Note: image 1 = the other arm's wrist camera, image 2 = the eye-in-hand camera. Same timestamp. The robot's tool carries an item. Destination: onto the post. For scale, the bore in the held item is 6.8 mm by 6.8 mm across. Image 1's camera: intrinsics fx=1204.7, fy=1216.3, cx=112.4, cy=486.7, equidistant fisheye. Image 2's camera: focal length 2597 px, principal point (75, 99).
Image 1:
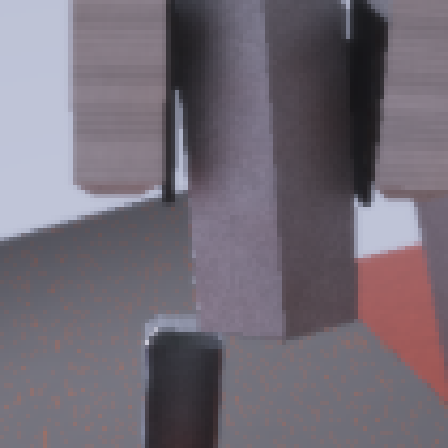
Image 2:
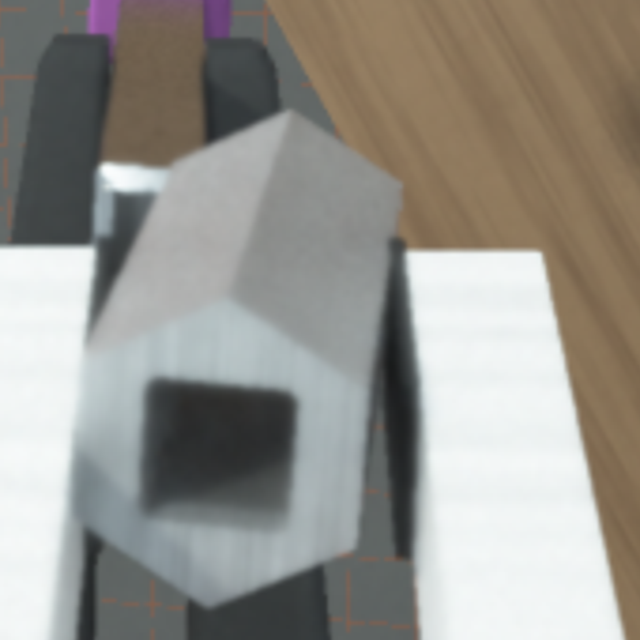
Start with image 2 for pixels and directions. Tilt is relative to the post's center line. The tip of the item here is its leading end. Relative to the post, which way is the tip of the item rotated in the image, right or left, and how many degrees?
Right, 7 degrees
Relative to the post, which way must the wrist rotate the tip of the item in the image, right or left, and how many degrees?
Left, 7 degrees
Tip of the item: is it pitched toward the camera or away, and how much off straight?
Toward, 2°
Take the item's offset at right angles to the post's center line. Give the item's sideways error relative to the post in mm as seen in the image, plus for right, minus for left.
+7.4 mm
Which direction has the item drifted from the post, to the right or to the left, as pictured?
It has drifted to the right.
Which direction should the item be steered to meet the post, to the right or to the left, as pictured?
It should be steered to the left.
